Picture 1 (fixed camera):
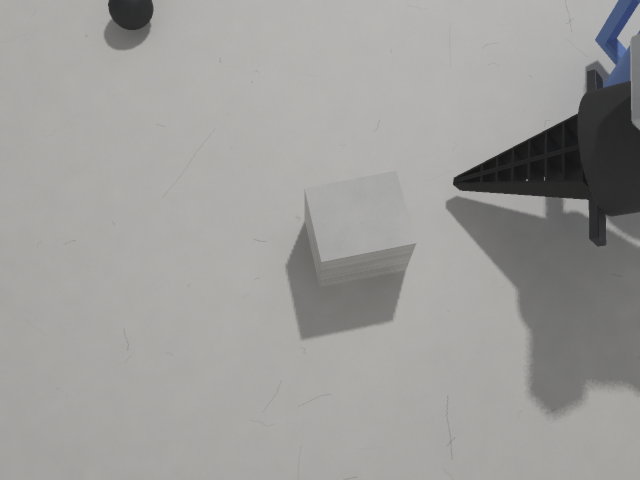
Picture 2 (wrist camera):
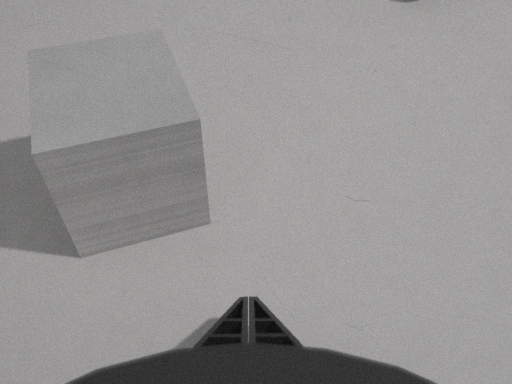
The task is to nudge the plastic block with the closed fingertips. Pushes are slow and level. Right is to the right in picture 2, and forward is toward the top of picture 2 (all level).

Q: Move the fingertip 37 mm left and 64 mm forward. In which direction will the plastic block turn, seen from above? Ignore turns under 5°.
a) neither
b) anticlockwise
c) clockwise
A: b

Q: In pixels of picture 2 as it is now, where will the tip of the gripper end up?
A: (162, 171)

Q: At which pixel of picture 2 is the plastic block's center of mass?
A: (122, 140)

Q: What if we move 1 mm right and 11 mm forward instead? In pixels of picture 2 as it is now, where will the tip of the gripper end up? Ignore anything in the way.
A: (251, 281)
